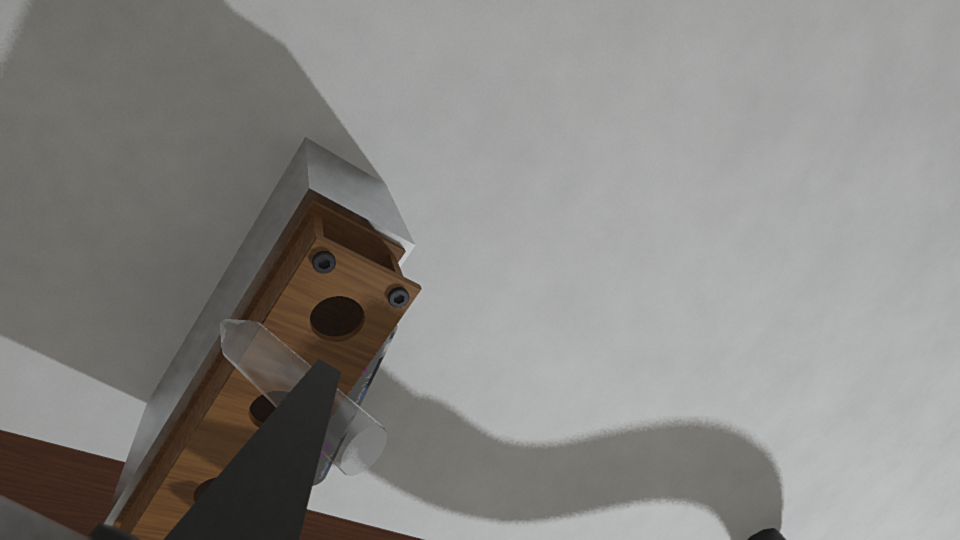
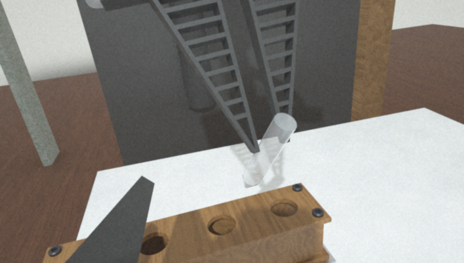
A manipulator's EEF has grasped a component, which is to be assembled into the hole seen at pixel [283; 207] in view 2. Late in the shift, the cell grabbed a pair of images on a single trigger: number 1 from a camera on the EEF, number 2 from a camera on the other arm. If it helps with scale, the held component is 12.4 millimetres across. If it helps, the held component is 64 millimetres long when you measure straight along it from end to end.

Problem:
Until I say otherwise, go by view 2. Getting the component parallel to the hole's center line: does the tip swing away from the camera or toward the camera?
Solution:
toward

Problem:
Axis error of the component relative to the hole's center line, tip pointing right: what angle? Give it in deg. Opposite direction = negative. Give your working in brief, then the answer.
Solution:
Tip at (246, 186)
50 mm back along its center line: (274, 139)
If it were straight, that would be at (239, 116)
The difference has a component of 33.7 px right
At about 1.77 px/mm, that's 33.7 / 1.77 = 19.0 mm
Its rear end leans asin(19.0 / 50) = 22° that way, so its tip points left
Final answer: -22

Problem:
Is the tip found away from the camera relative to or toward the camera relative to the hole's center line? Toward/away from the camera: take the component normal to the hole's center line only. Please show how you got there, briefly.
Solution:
View 2: tip at (246, 186), hole at (283, 207)
View 1: tip at (225, 323), hole at (337, 319)
Let g be the gap along the axis, d the offset away from view 2's camera, and s the offset to the right in view 2
s ≈ -22.6 mm
In view 2 it looks 13.3 mm out along the axis: 0.76 g + 0.64 d + 0.05 s = 13.3
In view 1 it looks -3.4 mm out along the axis: 0.52 g - 0.7 d - 0.49 s = -3.4
Solving: g = 1.0 mm, d = 21.4 mm
Final answer: away

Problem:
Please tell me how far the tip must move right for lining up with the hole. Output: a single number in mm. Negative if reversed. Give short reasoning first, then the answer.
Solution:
Tip at (246, 186), hole at (283, 207)
Gap along the axis ≈ 0.9 mm
Pushed straight in, it lands at (246, 187)
Its miss has a component of 36.2 px left
Scale that way ≈ 1.6 px/mm
Offset = 36.2 / 1.6 = 22.6 mm
Final answer: 22.6
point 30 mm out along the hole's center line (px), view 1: (345, 379)
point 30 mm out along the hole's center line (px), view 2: (282, 164)
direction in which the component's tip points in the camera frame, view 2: [-0.28, 0.64, 0.72]
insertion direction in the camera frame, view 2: [0.09, 0.90, 0.43]
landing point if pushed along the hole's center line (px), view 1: (225, 322)

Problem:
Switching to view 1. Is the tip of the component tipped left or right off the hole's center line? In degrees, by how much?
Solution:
left, 31°

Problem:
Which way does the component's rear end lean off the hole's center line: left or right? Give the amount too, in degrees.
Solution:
right, 31°
